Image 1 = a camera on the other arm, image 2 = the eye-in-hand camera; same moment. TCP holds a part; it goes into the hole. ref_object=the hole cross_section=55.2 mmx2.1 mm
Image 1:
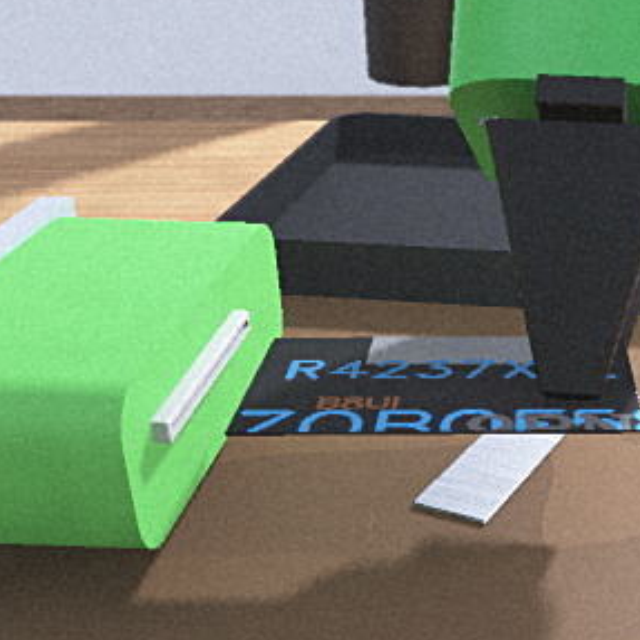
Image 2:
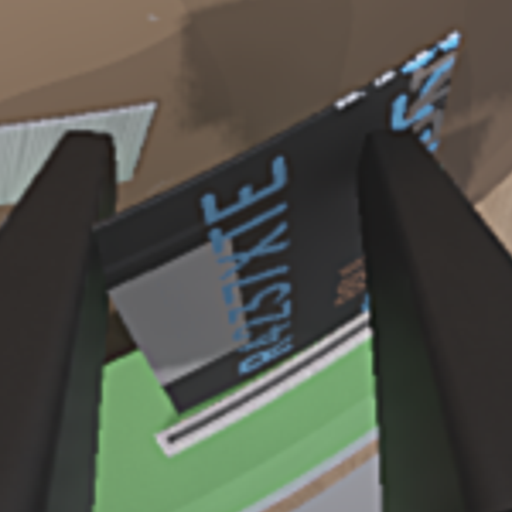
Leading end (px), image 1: (251, 382)
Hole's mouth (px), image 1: (213, 371)
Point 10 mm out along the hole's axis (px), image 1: (257, 372)
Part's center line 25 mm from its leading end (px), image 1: (364, 381)
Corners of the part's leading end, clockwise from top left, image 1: (272, 339), (273, 342), (226, 433), (225, 429)
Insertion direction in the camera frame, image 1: [-1.00, -0.04, 0.01]
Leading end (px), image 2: (293, 353)
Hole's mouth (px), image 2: (279, 378)
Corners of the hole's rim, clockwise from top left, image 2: (166, 436), (375, 311), (381, 317), (171, 443)
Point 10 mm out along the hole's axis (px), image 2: (281, 364)
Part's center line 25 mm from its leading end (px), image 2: (292, 313)
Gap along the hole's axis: 9 mm
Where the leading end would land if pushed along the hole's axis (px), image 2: (291, 368)
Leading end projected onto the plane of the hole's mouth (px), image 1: (209, 380)

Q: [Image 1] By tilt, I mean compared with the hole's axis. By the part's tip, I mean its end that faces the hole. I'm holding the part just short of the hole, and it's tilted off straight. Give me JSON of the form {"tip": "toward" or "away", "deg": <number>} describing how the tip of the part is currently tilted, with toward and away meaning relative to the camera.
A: {"tip": "toward", "deg": 4.2}

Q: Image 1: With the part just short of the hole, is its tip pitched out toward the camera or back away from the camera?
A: Out toward the camera

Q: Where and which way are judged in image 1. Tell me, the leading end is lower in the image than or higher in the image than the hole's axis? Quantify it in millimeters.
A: 2 mm lower

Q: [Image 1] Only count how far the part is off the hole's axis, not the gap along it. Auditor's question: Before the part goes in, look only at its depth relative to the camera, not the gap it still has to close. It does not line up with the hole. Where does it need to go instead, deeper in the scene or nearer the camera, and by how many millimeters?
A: Deeper in the scene, 3 mm

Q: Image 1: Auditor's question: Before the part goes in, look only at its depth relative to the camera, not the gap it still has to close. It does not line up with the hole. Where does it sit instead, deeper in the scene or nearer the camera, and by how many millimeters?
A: Nearer the camera, 3 mm

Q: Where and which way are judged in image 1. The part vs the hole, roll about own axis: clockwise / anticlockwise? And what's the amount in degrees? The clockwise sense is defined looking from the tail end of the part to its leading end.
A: 3.6 deg clockwise

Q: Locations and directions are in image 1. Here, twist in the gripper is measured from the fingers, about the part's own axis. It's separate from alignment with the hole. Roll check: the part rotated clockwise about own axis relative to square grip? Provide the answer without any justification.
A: No

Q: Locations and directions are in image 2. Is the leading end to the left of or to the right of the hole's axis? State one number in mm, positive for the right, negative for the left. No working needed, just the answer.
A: 2

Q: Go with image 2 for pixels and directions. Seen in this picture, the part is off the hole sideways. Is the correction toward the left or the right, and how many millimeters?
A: Toward the left, 2 mm

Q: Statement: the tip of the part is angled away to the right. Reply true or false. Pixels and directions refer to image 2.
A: true

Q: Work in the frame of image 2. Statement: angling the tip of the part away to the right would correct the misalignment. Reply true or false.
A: false
